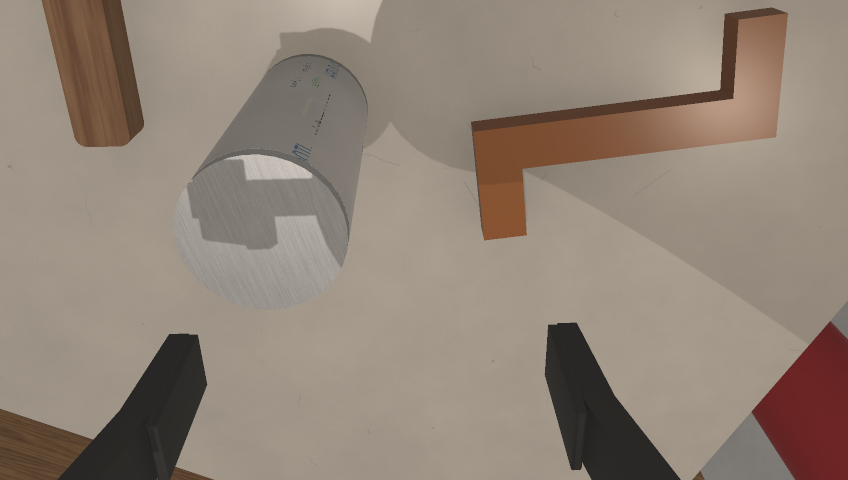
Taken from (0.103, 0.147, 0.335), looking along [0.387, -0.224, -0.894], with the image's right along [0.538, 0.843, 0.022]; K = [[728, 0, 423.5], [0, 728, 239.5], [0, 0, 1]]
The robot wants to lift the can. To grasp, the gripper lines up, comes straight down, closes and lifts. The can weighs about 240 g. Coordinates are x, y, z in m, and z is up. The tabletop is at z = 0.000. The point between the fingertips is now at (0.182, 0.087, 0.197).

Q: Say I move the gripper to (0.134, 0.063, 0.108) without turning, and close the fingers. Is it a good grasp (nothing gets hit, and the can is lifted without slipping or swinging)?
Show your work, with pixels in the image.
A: Open fingertips: (118, 127) and (364, 121)
Their height above the table: 0.108 m
Way in: clear.
The fingers overlap it by 0.026 m from their tips.
They only catch its edge, so the first finger pushes it aside.
Answer: No.

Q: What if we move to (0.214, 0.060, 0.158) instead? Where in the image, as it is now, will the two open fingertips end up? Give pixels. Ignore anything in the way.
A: (236, 395) and (496, 388)

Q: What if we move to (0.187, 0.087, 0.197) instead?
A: (218, 374) and (556, 364)
